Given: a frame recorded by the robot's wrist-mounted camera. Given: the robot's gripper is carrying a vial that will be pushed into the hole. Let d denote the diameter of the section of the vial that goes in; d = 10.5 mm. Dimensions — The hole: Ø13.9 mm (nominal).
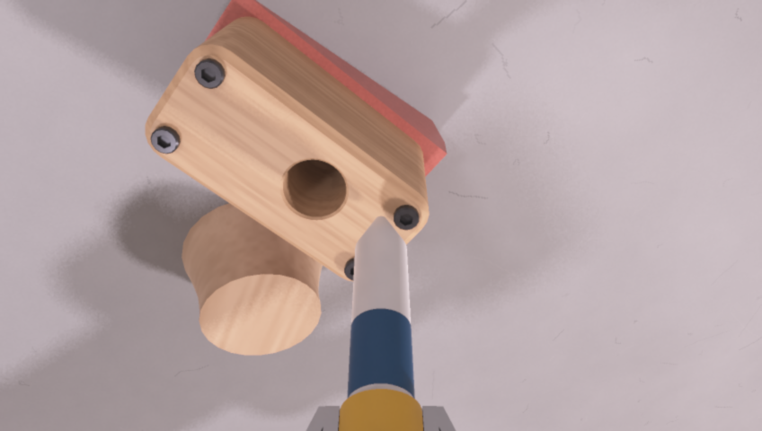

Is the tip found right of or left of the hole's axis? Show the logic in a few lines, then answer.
Tip at (380, 220), hole at (314, 190)
Gap along the axis ≈ 3.7 mm
Pushed straight in, it lands at (381, 212)
Its miss has a component of 69.8 px right
Scale that way ≈ 4.58 px/mm
Offset = 69.8 / 4.58 = 15.2 mm
=> Right
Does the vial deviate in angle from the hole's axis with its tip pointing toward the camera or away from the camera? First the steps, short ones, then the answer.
If it were straight, the vial would be seen about 29° from end-on
It's seen about 39° from end-on
Its tail end leans 39 - 29 = 10° away from the camera, so its tip points toward the camera
=> Toward
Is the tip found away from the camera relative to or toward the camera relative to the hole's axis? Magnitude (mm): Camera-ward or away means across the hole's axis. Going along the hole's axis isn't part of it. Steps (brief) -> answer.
Tip at (380, 220), hole at (314, 190)
Gap along the axis ≈ 3.7 mm
Pushed straight in, it lands at (381, 212)
Its miss has a component of 11.6 px away from the camera
Scale that way ≈ 4.06 px/mm
Offset = 11.6 / 4.06 = 2.9 mm
=> Away, 2.9 mm
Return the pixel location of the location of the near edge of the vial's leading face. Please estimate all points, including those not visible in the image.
(382, 216)
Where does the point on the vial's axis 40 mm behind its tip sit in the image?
(380, 377)
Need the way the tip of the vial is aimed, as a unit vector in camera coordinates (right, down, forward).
[0.00, -0.63, 0.78]
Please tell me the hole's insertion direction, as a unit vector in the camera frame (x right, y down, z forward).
[0.02, -0.47, 0.88]
